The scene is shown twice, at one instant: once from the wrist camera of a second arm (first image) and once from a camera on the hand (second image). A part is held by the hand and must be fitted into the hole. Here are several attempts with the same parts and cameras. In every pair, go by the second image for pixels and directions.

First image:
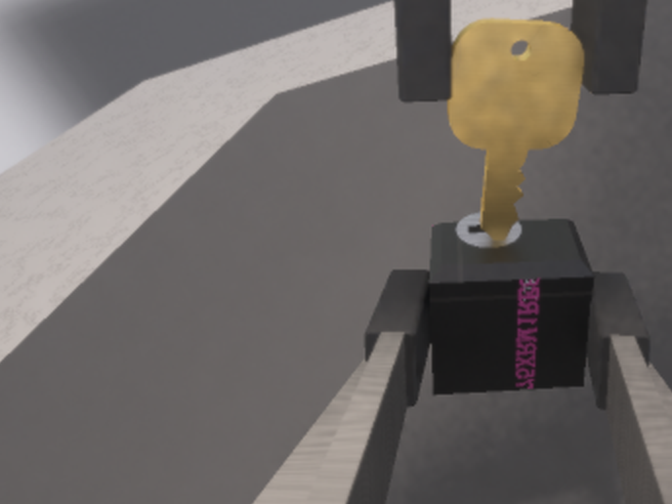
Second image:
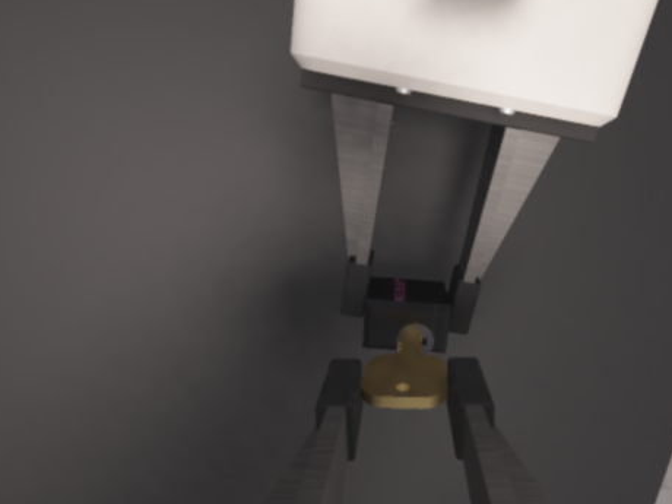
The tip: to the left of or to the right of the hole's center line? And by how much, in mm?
Left, 1.4 mm

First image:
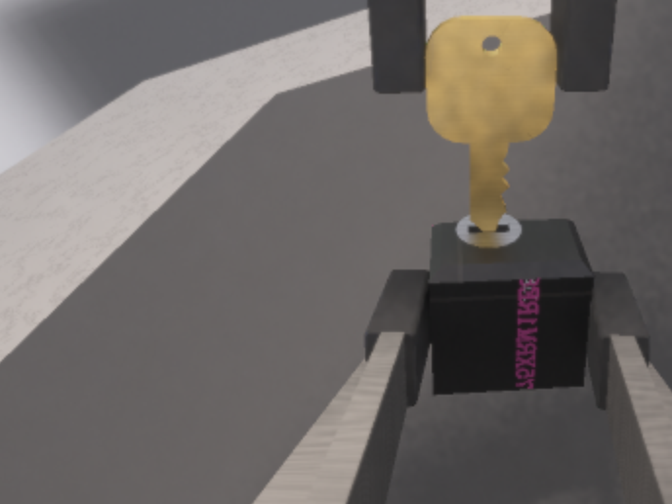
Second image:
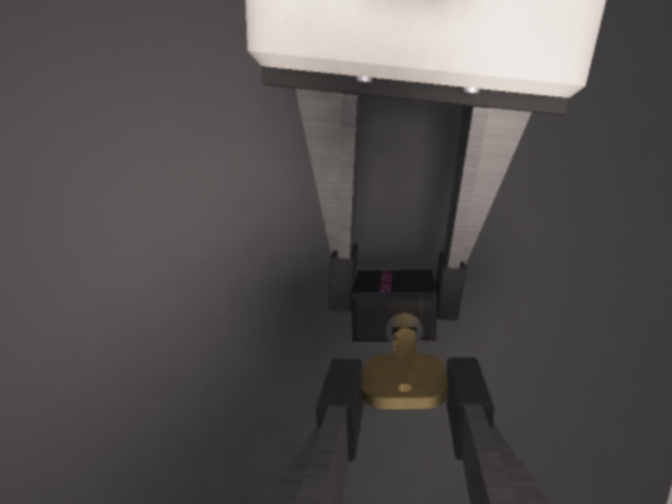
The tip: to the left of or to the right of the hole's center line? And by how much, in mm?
0.0 mm
